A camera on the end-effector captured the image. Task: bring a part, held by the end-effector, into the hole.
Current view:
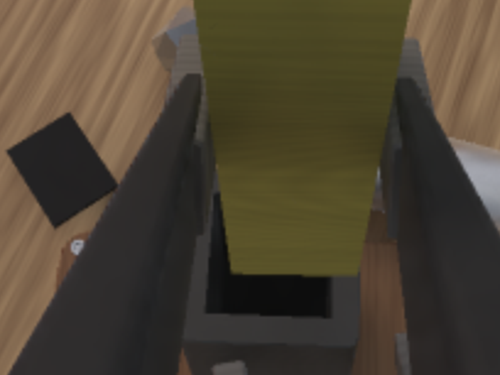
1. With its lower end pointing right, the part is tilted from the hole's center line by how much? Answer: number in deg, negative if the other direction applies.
-0.3

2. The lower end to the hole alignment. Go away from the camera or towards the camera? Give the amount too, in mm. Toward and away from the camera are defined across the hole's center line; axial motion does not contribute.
Away, 0.2 mm

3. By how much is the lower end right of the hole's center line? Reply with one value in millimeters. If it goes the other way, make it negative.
5.8

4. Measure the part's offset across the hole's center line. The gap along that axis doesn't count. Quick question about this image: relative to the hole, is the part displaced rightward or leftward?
It's displaced rightward.

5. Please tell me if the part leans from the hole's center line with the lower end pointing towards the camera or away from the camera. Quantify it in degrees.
0.0°
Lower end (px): x=295, y=213
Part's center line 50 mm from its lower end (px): x=297, y=120
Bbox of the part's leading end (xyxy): [231, 155, 357, 276]
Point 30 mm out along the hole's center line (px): x=268, y=210
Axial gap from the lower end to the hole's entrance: 28.2 mm
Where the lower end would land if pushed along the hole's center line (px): x=294, y=253
